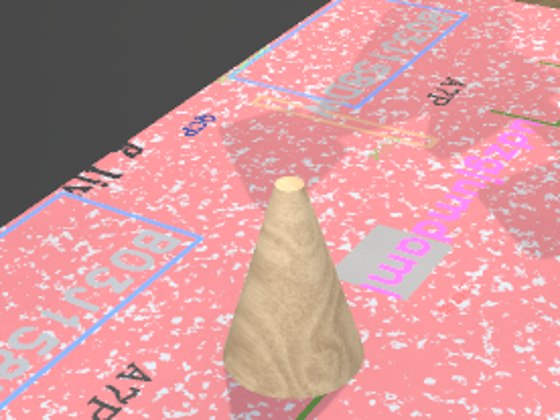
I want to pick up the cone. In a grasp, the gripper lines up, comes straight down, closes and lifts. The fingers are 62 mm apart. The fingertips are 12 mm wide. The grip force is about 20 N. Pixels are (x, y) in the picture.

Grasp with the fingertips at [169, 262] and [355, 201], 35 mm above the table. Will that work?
No.
